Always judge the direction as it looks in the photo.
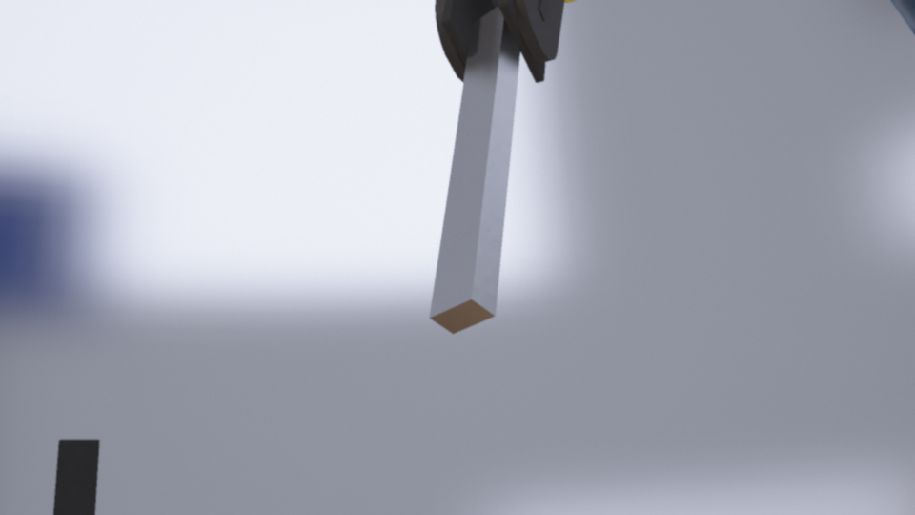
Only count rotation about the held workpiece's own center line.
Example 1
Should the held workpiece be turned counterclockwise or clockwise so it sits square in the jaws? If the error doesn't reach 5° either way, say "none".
clockwise
